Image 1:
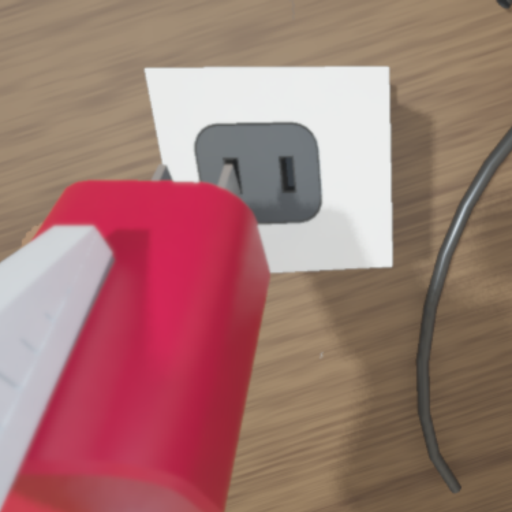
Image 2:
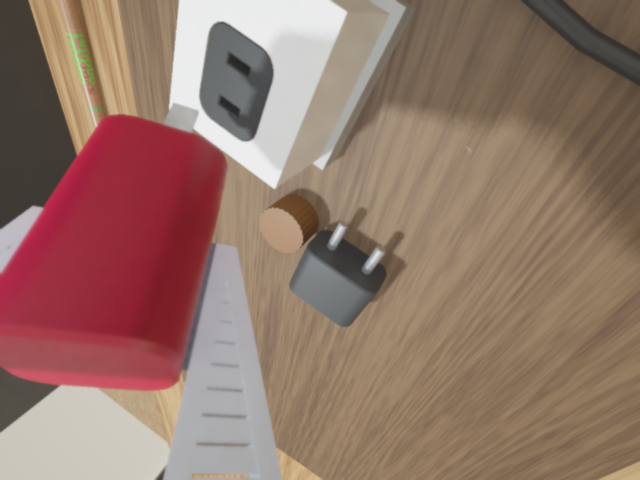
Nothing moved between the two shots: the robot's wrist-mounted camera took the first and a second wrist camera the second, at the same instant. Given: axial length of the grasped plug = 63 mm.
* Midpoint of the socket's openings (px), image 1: [260, 175]
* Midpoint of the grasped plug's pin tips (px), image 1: [201, 177]
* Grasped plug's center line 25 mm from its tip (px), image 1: [166, 268]
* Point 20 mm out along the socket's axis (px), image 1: [247, 179]
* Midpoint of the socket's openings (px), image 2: [233, 86]
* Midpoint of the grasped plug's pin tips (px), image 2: [185, 127]
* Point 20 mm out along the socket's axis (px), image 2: [179, 99]
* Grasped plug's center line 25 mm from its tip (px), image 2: [159, 194]
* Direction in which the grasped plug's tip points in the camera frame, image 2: [0.00, -0.81, 0.58]
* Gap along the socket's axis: 16.0 mm
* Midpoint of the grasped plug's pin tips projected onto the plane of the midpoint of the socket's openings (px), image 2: [224, 115]
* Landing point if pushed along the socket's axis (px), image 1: [218, 173]
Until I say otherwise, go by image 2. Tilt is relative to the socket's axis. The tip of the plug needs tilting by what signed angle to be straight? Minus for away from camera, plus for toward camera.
+21.3°
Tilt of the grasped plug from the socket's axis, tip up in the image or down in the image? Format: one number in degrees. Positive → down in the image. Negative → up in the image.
-26.9
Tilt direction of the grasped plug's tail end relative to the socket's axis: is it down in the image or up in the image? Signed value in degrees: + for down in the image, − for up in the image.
26.9
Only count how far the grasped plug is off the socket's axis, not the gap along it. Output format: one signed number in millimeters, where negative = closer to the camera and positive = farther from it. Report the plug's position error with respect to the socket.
6.9
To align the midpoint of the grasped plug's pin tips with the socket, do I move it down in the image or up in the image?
Up
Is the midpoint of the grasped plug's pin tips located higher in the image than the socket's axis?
No
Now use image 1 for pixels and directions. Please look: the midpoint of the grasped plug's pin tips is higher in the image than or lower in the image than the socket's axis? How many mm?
0.4 mm higher
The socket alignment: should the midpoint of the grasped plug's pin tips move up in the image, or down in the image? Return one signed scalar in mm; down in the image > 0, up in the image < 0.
0.4
